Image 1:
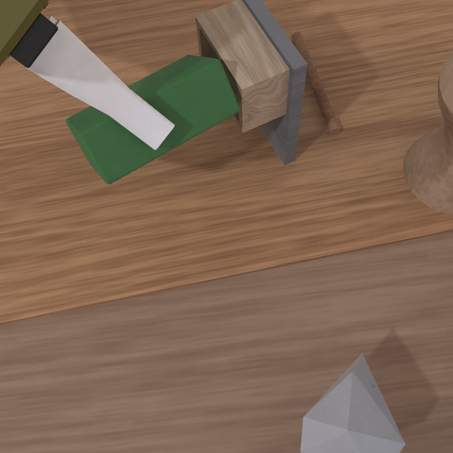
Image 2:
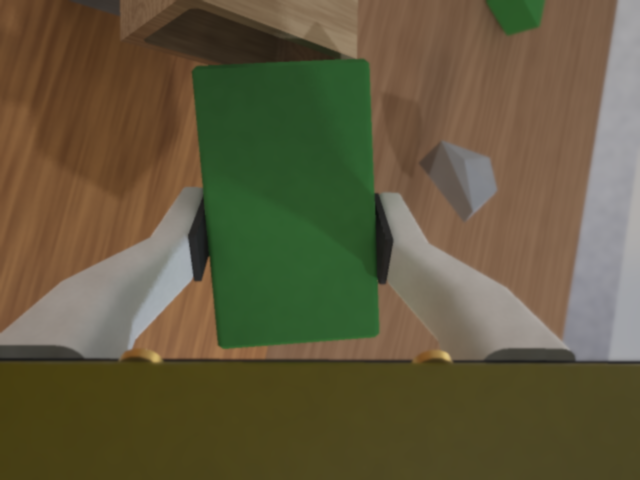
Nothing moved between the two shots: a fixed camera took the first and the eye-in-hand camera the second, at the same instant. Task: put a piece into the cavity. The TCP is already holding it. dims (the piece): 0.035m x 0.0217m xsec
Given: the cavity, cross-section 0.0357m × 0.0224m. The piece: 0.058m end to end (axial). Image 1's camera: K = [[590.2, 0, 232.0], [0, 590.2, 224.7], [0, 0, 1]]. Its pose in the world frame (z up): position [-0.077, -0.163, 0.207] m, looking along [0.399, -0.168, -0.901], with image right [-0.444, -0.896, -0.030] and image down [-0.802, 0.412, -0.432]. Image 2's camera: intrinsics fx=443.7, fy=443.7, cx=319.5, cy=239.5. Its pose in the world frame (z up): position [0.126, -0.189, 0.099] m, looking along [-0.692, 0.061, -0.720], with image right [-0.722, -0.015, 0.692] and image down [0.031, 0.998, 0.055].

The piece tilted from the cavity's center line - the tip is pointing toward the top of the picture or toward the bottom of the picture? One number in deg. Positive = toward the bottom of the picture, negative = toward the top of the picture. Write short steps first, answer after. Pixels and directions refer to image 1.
Tip at (214, 81)
50 mm back along its center line: (102, 141)
If it were straight, that would be at (96, 129)
The difference has a component of 13.4 px toward the bottom of the picture
At about 2.7 px/mm, that's 13.4 / 2.7 = 5.0 mm
Its back end leans asin(5.0 / 50) = 6° that way, so its tip points toward the top of the picture
Final answer: -6
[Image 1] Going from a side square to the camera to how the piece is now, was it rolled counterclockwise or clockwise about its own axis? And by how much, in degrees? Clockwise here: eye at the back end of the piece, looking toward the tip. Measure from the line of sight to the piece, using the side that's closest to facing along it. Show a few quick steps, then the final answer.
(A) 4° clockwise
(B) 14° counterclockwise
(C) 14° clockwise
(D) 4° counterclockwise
Across its tip, its midline runs from (204, 57) to (224, 103)
Square to the camera, that would run from (202, 57) to (226, 103)
So it's rolled about 14° clockwise
Final answer: C
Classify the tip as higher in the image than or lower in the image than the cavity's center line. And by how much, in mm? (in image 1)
1.3 mm lower
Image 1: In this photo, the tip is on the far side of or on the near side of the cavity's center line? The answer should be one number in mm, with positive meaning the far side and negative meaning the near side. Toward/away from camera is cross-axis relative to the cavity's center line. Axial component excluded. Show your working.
Image 1: tip at (214, 81), cavity at (219, 75)
Image 2: tip at (282, 73), cavity at (243, 50)
Let g be the gap along the axis, d the offset away from image 1's camera, and s the offset downward in image 1
s ≈ 1.3 mm
In image 1 it looks 2.6 mm out along the axis: 0.97 g + 0.24 d = 2.6
In image 2 it looks 8.2 mm across the axis (right is positive): -0.95 d + 0.32 s = 8.2
Solving: g = 4.7 mm, d = -8.2 mm
Final answer: -8.2
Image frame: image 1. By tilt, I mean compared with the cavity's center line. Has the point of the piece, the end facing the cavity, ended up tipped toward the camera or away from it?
Away from it
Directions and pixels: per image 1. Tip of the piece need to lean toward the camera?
Yes
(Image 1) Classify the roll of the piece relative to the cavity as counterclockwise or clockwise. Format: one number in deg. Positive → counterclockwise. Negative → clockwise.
+40
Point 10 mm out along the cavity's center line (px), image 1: (197, 84)
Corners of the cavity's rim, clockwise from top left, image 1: (198, 26), (238, 89), (239, 123), (202, 63)
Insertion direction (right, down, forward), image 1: [0.90, -0.41, 0.17]
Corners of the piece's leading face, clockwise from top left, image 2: (195, 65), (365, 58), (351, 79), (213, 85)
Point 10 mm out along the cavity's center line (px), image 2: (243, 97)
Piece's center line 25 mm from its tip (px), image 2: (289, 189)
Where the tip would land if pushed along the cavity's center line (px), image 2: (282, 51)
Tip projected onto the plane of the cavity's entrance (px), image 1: (225, 76)
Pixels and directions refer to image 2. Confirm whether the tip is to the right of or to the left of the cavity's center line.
Right
